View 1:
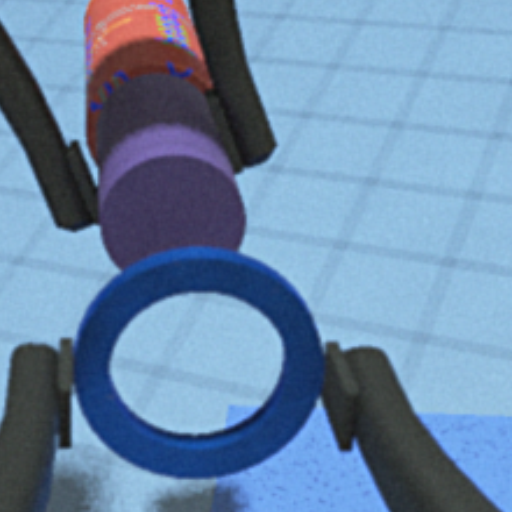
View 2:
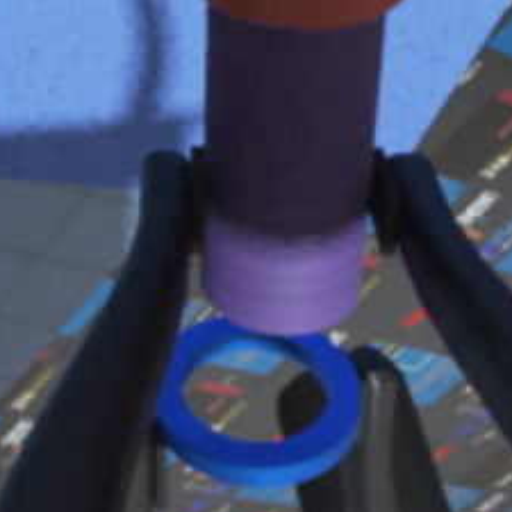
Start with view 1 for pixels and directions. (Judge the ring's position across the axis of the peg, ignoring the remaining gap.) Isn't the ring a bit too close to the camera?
No

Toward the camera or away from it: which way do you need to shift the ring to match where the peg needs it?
Toward

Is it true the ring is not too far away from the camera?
No
